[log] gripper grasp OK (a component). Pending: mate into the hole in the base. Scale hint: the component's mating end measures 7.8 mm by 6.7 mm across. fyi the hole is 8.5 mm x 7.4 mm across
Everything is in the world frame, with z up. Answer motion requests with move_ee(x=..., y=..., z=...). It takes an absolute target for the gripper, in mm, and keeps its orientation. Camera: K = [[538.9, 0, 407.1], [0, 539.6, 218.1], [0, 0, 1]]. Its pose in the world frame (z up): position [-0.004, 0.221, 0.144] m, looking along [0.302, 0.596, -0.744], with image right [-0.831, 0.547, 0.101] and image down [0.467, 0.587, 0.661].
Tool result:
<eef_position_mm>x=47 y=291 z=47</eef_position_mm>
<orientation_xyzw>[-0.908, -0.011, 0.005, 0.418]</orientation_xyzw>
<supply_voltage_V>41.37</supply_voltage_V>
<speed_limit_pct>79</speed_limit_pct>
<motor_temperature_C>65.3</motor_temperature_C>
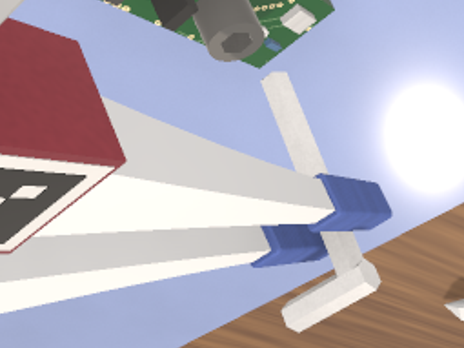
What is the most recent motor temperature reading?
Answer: 65.3 C
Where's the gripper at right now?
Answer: x=47 y=291 z=47
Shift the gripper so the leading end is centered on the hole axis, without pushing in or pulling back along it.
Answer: move_ee(x=50, y=288, z=50)
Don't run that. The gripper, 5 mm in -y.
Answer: move_ee(x=47, y=286, z=47)
